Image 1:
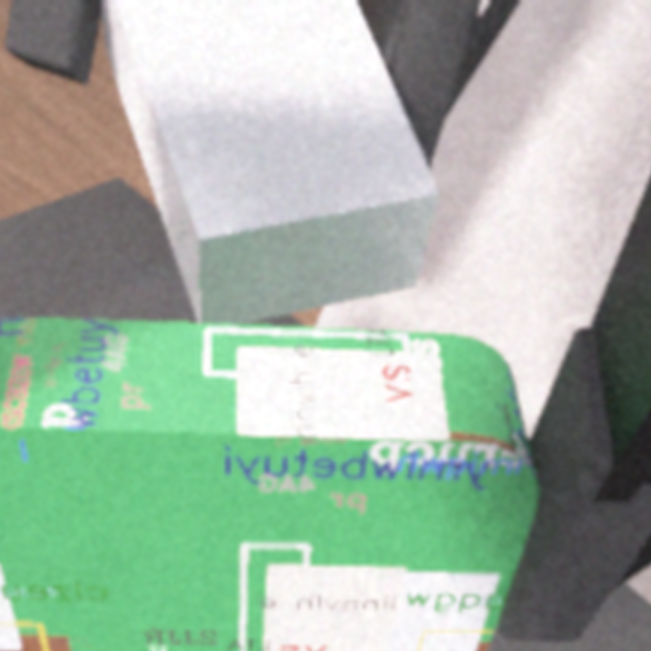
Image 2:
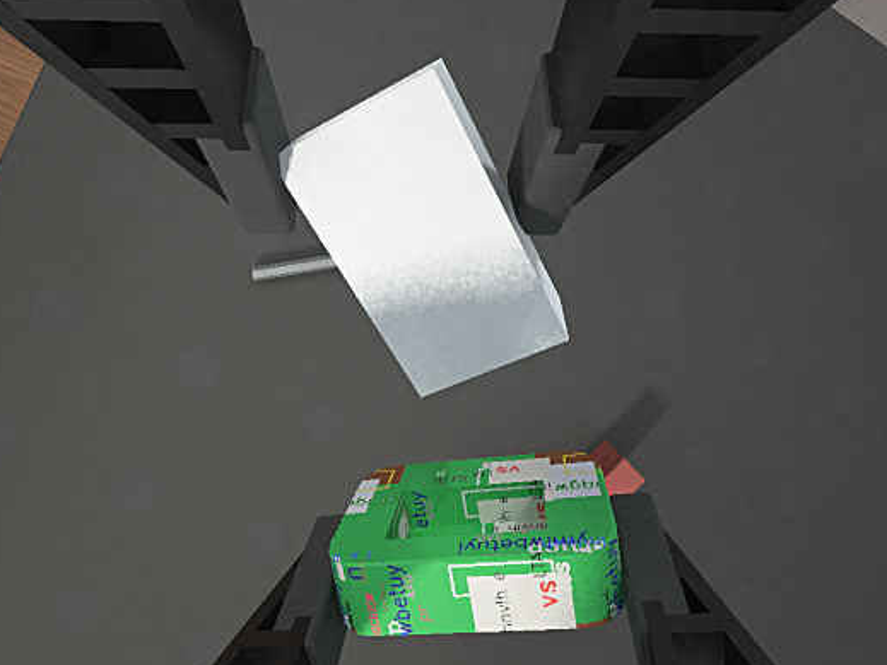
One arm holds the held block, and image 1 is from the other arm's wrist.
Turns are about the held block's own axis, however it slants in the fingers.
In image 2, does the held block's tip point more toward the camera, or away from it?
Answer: away

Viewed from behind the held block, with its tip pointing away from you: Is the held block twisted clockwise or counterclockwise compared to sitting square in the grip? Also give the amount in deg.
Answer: clockwise, 9 degrees

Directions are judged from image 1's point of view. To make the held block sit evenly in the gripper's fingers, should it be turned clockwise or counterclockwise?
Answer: clockwise

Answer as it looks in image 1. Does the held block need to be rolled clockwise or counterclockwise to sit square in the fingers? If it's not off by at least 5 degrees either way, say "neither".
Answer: clockwise
